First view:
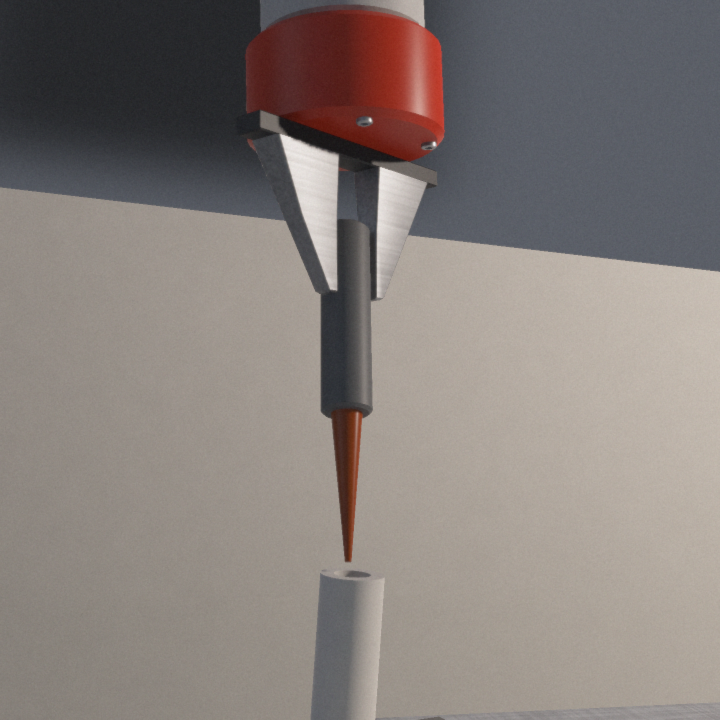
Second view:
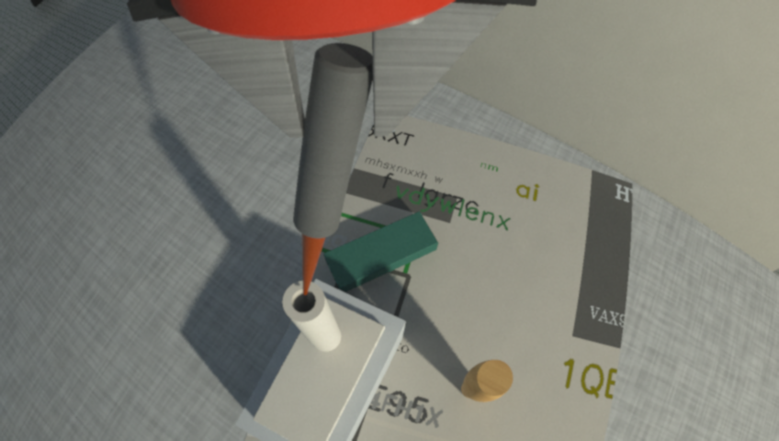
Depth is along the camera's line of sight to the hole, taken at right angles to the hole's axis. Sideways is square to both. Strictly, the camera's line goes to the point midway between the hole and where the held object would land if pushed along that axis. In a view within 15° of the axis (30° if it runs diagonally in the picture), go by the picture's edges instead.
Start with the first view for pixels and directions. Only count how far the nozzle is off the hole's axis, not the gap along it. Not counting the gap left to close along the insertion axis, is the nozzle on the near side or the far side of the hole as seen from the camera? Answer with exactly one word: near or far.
far
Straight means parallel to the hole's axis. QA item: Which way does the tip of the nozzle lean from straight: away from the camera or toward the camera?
The tip leans 20° toward the camera.
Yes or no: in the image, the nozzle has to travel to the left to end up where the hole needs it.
No
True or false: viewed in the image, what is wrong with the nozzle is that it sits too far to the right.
False
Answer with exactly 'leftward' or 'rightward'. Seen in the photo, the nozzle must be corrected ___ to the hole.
rightward
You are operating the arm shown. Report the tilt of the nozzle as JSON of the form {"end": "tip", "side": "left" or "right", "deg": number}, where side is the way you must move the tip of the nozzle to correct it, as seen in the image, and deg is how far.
{"end": "tip", "side": "left", "deg": 4}
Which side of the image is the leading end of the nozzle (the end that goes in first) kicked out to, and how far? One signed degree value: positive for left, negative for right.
-4°
